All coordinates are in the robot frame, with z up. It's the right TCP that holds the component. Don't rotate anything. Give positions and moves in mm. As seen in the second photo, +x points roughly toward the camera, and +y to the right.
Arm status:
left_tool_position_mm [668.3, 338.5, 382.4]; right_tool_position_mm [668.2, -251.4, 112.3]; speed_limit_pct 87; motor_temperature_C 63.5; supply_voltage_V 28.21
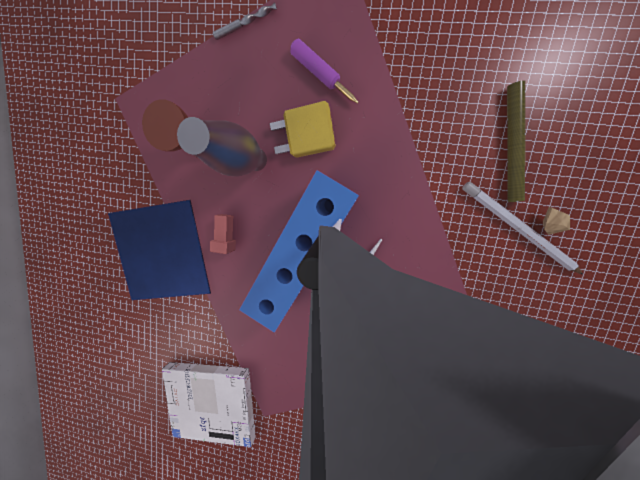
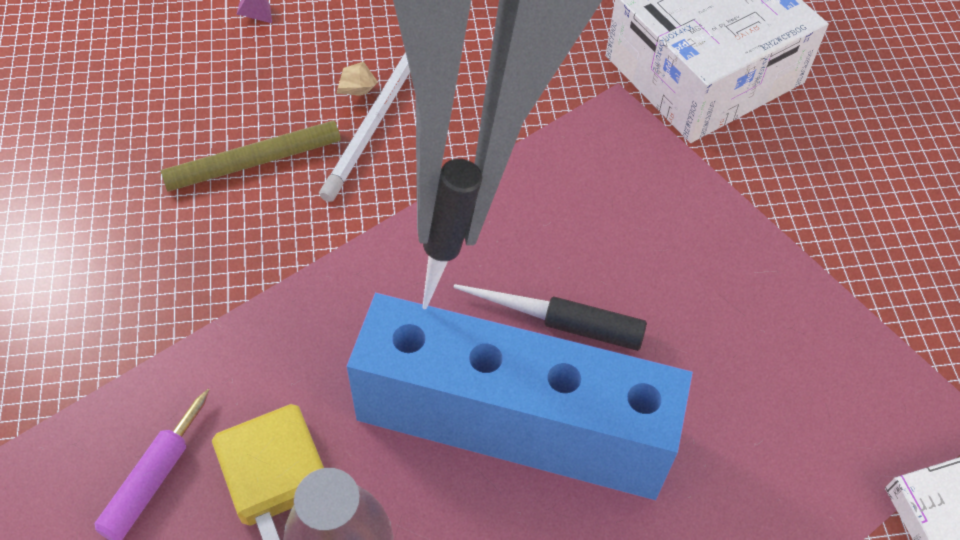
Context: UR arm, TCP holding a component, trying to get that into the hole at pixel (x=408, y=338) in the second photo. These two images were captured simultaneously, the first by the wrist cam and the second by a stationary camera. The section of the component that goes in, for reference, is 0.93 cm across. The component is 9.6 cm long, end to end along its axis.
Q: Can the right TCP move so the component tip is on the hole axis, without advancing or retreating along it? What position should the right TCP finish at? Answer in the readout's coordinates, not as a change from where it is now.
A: [683.0, -257.4, 112.3]
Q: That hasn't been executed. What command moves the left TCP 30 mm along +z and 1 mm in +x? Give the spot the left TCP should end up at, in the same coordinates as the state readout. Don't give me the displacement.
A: [669.3, 338.5, 412.4]
